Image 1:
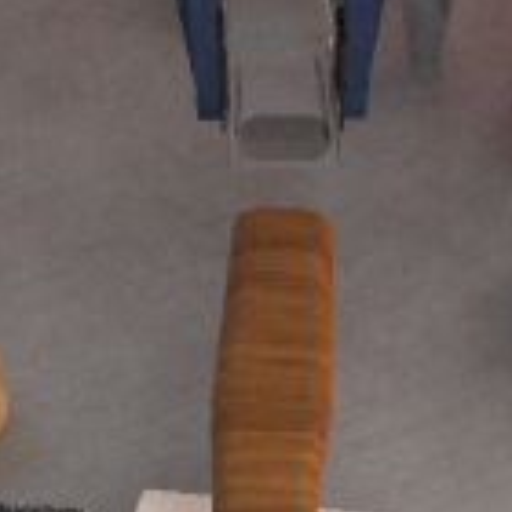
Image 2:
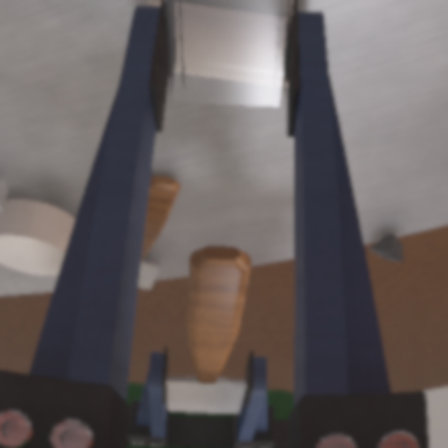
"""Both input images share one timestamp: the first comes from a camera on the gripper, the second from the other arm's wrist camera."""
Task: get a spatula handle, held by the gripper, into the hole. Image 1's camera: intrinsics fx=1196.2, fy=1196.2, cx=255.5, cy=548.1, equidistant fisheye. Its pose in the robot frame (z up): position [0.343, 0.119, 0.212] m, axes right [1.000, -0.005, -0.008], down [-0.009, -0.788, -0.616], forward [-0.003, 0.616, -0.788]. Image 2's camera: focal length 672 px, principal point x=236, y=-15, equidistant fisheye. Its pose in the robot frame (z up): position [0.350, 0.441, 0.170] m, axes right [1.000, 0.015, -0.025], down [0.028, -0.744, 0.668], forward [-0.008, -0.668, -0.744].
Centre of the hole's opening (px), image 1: x=283, y=138
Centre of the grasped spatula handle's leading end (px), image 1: x=284, y=217
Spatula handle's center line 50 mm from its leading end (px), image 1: x=271, y=409
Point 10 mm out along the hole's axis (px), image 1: x=284, y=160
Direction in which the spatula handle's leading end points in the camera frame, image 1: [0.05, -0.72, 0.69]
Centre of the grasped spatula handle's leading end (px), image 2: x=221, y=252
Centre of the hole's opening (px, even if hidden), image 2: x=228, y=80
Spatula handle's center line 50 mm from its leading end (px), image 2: x=212, y=330
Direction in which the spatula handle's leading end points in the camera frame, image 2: [0.07, -0.80, -0.59]
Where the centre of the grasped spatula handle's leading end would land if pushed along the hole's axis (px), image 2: x=221, y=119
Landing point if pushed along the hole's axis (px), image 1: x=278, y=89

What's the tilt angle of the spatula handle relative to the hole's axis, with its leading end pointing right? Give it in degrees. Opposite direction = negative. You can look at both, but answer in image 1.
3

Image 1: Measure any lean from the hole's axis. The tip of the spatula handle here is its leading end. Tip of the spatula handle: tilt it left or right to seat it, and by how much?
Left by 3°

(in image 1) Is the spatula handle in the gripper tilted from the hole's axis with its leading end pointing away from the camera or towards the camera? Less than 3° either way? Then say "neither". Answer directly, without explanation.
neither

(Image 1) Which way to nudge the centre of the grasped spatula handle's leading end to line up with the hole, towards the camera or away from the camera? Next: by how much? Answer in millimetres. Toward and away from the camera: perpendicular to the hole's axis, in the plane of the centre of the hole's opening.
Away, 11.3 mm

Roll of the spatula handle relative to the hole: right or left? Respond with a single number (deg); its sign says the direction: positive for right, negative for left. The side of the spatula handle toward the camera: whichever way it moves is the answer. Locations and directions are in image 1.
2
